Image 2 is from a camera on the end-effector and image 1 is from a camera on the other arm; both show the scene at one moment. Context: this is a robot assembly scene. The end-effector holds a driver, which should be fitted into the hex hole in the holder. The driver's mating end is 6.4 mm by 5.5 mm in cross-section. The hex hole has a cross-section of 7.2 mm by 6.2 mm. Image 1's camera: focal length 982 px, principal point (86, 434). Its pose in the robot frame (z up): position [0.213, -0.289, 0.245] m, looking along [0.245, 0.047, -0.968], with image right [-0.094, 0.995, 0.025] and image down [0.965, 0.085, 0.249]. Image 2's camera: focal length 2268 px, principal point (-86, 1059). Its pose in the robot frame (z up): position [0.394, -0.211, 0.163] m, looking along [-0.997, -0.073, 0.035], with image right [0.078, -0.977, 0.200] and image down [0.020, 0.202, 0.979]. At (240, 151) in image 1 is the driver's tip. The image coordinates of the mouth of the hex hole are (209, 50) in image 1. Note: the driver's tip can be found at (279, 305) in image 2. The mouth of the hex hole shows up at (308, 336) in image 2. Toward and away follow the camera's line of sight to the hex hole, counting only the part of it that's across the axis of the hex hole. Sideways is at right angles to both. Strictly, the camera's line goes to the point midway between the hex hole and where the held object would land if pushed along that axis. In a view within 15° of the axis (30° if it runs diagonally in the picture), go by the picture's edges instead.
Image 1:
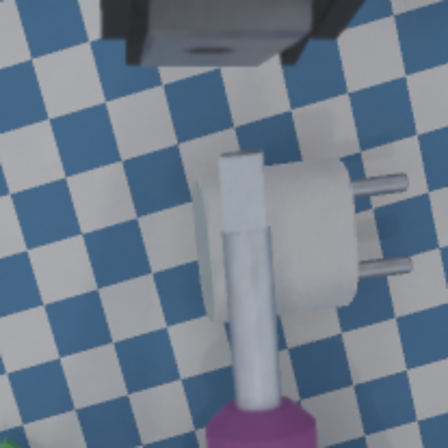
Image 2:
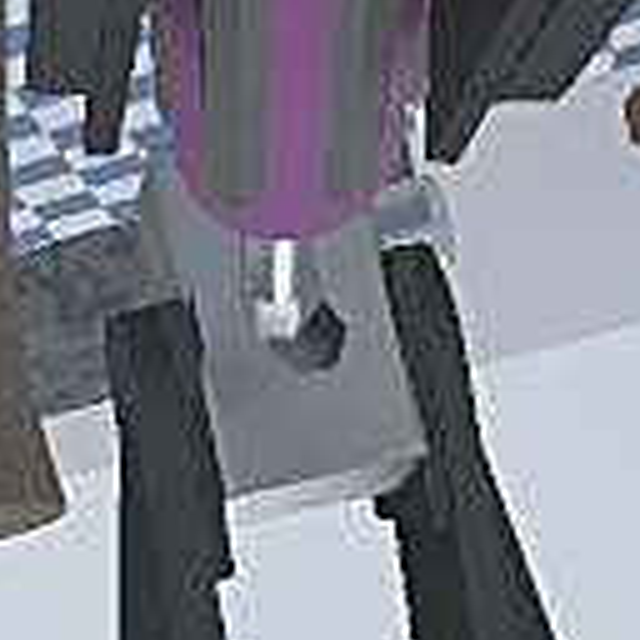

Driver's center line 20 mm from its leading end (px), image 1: (251, 304)
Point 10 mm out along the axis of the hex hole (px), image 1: (206, 133)
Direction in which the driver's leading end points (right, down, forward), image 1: [-0.12, -0.95, -0.30]
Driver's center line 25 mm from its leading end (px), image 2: (284, 194)
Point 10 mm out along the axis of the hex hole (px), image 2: (327, 302)
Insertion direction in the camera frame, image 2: [0.02, -0.03, 1.00]
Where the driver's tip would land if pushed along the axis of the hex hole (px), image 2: (259, 347)
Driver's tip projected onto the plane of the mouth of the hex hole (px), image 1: (244, 51)

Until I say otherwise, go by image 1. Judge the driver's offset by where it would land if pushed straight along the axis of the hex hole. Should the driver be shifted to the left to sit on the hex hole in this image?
Yes

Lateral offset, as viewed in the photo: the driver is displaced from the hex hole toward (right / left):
Right

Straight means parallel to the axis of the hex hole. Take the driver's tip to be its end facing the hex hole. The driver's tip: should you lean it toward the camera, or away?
away

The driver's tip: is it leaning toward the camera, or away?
toward

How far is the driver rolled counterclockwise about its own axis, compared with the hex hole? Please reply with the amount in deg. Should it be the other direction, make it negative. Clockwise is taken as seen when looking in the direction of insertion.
-18

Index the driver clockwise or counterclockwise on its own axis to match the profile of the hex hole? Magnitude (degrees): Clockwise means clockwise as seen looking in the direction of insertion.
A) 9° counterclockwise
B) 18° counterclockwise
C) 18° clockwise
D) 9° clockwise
B

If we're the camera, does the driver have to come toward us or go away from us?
toward us

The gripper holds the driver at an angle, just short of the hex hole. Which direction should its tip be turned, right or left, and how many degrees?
Right, 6 degrees

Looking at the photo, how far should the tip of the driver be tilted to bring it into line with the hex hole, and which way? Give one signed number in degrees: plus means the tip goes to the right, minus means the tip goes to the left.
6°

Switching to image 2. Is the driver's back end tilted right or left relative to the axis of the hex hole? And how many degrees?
7° left

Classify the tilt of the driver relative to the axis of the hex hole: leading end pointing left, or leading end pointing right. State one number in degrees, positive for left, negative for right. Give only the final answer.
-7
